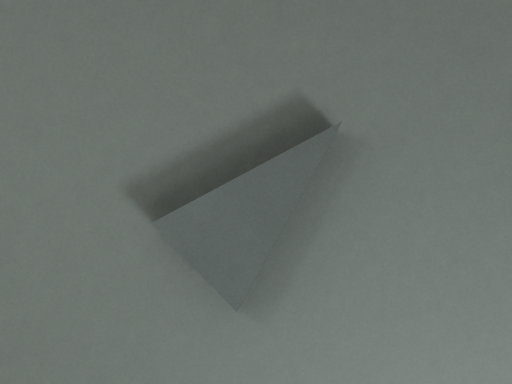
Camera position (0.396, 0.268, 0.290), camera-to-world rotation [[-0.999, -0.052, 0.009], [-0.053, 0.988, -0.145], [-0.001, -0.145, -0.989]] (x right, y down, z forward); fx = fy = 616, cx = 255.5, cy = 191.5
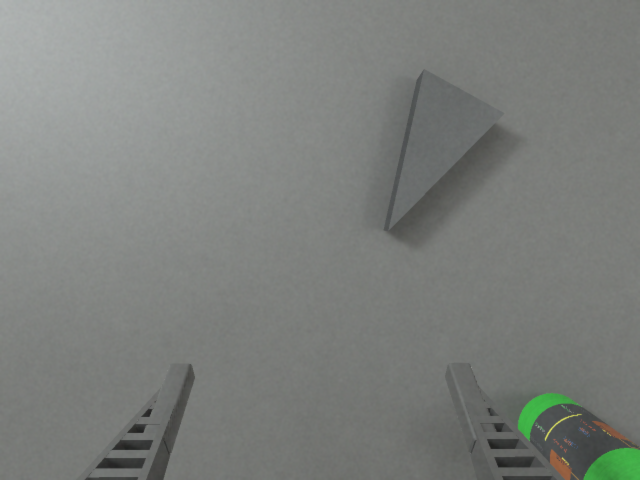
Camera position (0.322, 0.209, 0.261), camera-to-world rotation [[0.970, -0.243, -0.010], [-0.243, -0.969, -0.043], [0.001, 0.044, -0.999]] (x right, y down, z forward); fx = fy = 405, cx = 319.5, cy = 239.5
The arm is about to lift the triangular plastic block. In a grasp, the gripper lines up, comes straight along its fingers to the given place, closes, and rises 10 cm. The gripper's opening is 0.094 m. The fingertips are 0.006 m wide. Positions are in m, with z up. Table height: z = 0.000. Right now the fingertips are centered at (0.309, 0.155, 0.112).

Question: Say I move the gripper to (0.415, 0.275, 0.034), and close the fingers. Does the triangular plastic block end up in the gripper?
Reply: No.

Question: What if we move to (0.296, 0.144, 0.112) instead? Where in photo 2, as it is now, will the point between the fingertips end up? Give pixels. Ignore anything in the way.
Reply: (293, 407)

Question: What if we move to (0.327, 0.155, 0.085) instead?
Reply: (359, 338)
